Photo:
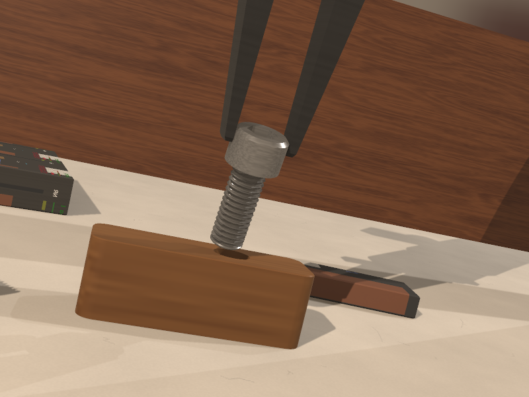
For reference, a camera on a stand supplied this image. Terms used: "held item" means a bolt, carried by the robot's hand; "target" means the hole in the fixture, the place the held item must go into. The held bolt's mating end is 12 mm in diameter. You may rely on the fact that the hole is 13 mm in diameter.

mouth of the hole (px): (231, 253)
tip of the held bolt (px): (225, 241)
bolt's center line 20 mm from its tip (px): (243, 190)
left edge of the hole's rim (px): (213, 249)
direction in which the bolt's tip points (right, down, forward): [-0.31, 0.88, 0.37]
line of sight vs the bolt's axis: 63.9 deg
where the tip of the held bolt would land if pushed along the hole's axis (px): (223, 252)
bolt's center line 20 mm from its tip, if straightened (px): (238, 185)

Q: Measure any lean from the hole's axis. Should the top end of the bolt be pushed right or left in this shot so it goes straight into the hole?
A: Left.

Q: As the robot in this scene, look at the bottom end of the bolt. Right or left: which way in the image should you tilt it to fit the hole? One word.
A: right

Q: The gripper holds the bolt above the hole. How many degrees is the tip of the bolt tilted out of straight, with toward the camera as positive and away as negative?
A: -15.8°

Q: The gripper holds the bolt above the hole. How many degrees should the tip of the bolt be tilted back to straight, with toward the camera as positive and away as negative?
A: +15.8°
